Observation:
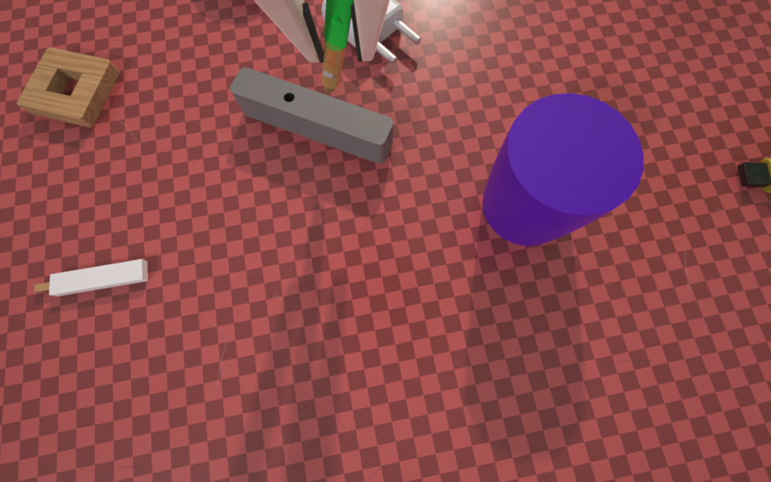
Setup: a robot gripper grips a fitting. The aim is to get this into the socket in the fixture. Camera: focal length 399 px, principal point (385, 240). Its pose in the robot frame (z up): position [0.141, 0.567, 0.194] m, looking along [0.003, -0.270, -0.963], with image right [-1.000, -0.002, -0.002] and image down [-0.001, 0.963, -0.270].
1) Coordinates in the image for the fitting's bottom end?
(329, 88)
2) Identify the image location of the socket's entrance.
(289, 97)
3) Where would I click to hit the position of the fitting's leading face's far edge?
(328, 83)
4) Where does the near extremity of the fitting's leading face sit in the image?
(331, 92)
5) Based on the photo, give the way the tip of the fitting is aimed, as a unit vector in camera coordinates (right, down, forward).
[-0.19, 0.12, 0.97]
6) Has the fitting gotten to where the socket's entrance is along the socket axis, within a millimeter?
No
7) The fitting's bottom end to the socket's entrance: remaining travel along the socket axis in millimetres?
10.9 mm
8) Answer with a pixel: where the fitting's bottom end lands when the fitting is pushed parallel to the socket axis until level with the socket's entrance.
(332, 101)
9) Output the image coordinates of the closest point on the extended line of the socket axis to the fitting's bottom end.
(283, 83)
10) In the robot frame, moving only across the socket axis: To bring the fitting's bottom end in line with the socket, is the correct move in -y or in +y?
-y
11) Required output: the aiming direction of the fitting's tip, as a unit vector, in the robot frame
[0.19, -0.15, -0.97]
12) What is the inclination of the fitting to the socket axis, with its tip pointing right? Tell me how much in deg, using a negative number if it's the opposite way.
-8.1
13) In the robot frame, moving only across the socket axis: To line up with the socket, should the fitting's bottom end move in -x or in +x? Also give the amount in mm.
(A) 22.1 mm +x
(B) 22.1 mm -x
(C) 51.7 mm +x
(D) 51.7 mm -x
A
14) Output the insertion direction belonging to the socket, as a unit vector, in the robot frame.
[0.00, 0.00, -1.00]
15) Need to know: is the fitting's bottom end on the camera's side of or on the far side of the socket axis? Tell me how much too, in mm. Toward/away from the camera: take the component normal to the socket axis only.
Camera's side, 9.1 mm
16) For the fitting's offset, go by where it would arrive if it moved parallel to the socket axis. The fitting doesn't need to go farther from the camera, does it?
Yes, it does.
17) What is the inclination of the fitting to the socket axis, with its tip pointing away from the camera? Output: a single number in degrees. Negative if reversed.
11.8
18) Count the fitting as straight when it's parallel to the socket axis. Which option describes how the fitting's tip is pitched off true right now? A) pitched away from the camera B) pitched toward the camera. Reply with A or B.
A
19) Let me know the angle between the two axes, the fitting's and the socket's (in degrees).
14.2°
